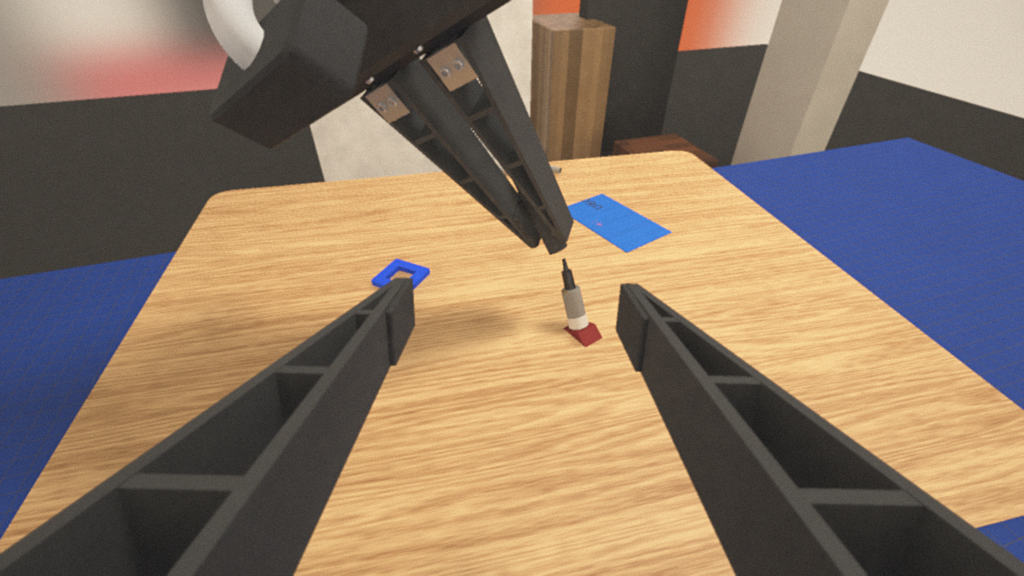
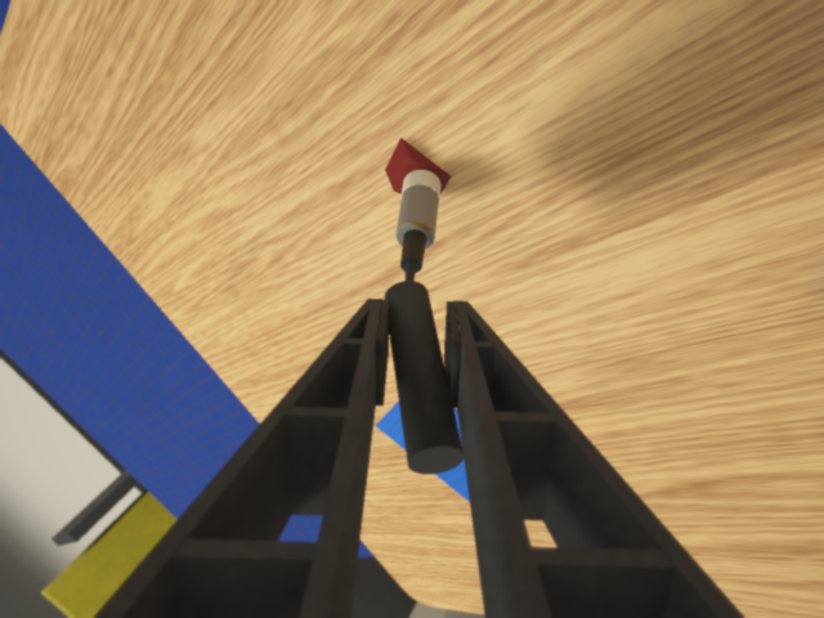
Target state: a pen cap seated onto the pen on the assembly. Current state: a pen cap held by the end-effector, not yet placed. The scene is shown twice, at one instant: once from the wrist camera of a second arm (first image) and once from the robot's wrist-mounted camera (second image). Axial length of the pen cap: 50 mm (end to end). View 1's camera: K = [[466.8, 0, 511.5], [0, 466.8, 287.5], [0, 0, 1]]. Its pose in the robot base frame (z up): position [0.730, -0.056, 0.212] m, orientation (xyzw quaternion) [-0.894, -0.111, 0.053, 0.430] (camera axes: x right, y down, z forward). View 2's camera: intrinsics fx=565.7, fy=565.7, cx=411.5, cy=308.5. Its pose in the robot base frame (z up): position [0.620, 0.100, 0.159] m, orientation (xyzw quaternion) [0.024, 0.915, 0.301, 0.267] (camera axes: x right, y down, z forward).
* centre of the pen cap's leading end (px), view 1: (558, 250)
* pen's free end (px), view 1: (563, 258)
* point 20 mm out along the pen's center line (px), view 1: (556, 227)
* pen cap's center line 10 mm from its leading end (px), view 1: (551, 235)
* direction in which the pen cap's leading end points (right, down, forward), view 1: [0.46, 0.87, 0.20]
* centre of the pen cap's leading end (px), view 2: (406, 295)
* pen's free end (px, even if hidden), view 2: (408, 285)
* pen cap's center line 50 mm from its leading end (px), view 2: (435, 460)
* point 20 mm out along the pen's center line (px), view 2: (401, 341)
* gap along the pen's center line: 6.8 mm
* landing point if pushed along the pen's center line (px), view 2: (408, 277)
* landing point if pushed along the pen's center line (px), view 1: (561, 260)

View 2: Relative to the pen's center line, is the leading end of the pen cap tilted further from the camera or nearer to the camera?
further

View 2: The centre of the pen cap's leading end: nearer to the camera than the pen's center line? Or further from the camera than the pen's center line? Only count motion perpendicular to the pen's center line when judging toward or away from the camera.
nearer

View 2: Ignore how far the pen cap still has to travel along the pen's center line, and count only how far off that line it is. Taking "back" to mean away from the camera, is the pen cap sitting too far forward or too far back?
too far forward

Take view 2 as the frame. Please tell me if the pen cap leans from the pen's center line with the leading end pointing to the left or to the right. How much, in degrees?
left, 13°

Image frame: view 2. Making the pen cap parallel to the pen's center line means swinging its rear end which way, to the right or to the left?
left

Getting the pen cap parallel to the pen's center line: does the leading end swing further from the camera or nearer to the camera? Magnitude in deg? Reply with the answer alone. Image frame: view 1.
further, 4°
